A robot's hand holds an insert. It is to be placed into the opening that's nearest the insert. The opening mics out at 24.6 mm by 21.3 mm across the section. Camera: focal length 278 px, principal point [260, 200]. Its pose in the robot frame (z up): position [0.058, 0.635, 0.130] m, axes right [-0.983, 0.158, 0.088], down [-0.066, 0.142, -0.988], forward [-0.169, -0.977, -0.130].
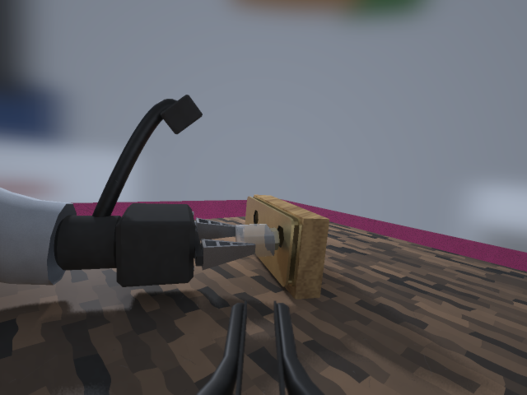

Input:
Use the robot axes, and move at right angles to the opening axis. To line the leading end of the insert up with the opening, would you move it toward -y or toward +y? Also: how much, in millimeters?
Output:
Unclear from this view: somewhere between 3 mm -y and 8 mm +y. A closer look or another angle would help.
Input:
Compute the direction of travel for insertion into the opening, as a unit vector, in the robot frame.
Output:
[-0.99, -0.14, 0.00]
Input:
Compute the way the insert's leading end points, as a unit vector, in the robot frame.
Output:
[-1.00, -0.04, 0.09]
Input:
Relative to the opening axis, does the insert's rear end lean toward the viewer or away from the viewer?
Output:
away
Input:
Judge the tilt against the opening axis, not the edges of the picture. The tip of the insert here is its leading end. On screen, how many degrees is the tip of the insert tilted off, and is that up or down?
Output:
3°, up
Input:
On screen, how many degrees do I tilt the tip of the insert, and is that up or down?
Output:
3°, down
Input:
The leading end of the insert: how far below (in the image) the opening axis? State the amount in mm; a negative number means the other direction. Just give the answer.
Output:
3
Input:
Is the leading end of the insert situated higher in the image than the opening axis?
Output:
no
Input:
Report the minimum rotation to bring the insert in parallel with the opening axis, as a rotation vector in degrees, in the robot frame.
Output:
[1, -5, 6]
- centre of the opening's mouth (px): [279, 236]
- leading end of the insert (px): [276, 238]
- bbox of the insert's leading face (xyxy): [274, 228, 279, 248]
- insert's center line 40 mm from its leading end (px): [238, 240]
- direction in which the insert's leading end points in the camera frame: [0.98, -0.02, 0.19]
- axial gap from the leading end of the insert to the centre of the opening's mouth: 3 mm
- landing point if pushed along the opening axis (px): [279, 238]
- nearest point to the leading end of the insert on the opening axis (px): [276, 236]
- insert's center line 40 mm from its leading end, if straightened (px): [239, 238]
